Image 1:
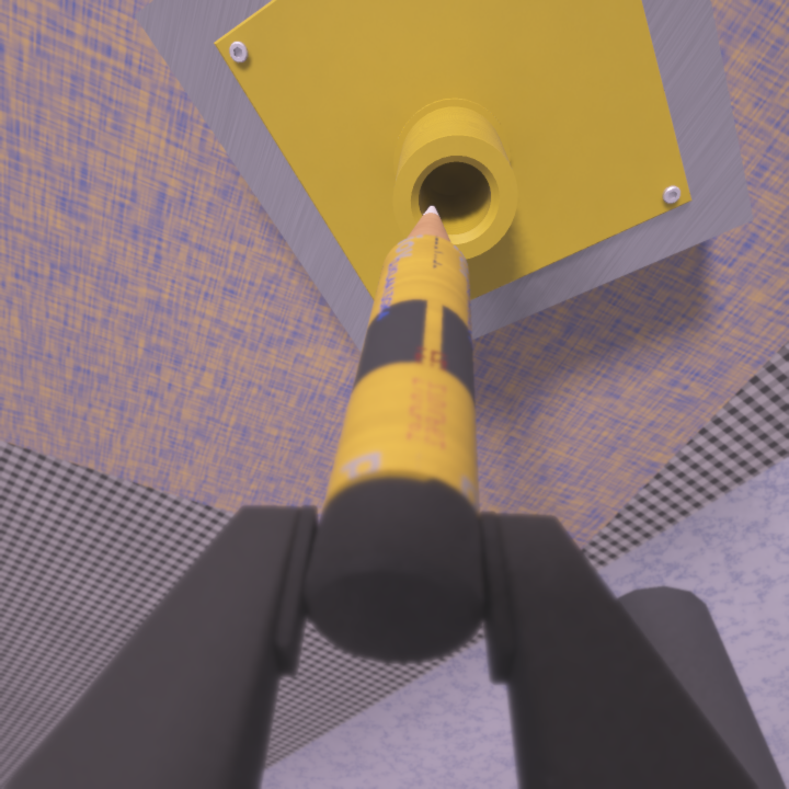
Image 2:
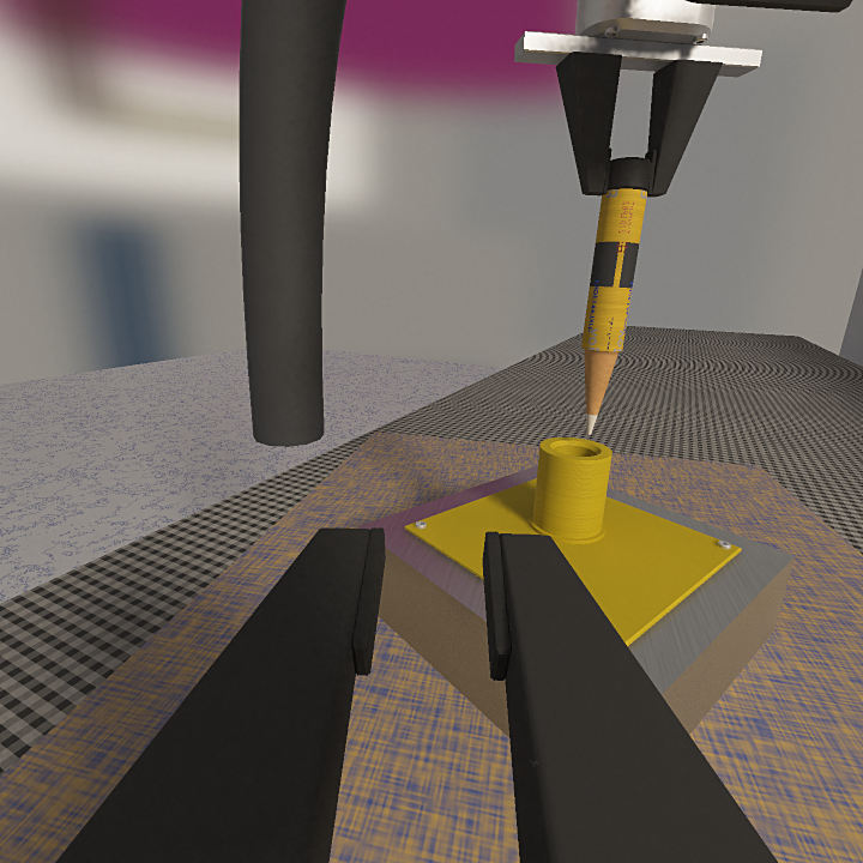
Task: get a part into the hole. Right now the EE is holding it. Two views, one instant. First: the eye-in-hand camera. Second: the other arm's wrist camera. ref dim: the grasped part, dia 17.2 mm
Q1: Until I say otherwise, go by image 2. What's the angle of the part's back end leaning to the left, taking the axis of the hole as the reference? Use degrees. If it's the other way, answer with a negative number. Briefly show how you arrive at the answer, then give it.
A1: Leading end at (588, 434)
50 mm back along its center line: (605, 323)
If it were straight, that would be at (602, 323)
The difference has a component of 2.4 px to the right
At about 2.44 px/mm, that's 2.4 / 2.44 = 1.0 mm
Its back end leans asin(1.0 / 50) = 1° that way, so its leading end points to the left
Answer: -1

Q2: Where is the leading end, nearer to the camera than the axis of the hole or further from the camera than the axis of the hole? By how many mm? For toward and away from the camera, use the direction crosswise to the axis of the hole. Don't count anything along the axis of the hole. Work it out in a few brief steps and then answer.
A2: Image 2: leading end at (588, 434), hole at (575, 448)
Image 1: leading end at (431, 209), hole at (454, 202)
Let g be the gap along the axis, d the offset away from image 2's camera, and s the offset to the right in image 2
s ≈ 5.2 mm
In image 2 it looks 7.1 mm out along the axis: 0.95 g + 0.31 d = 7.1
In image 1 it looks 1.0 mm out along the axis: 0.3 g + 0.75 d - 0.58 s = 1.0
Solving: g = 6.6 mm, d = 2.7 mm
Answer: 2.7 mm further

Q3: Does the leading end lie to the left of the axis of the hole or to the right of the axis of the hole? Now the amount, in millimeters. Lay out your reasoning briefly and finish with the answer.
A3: Leading end at (588, 434), hole at (575, 448)
Gap along the axis ≈ 6.6 mm
Pushed straight in, it lands at (587, 447)
Its miss has a component of 11.7 px to the right
Scale that way ≈ 2.26 px/mm
Offset = 11.7 / 2.26 = 5.2 mm
Answer: 5.2 mm right

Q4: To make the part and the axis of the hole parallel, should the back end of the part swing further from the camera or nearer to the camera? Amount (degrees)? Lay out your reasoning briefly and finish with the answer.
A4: If it were straight, the part would be seen about 74° from end-on
It's seen about 75° from end-on
Its back end leans 75 - 74 = 1° further from the camera, so its leading end points nearer to the camera
Answer: 1° nearer
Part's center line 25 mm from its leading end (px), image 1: (428, 248)
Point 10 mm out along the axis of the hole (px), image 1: (455, 214)
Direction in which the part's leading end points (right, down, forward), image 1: [0.09, -0.60, 0.80]
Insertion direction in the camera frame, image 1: [0.06, -0.59, 0.81]
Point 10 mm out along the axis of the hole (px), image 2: (577, 427)
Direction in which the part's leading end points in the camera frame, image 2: [-0.05, 0.96, 0.28]
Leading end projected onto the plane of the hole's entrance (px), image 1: (432, 201)
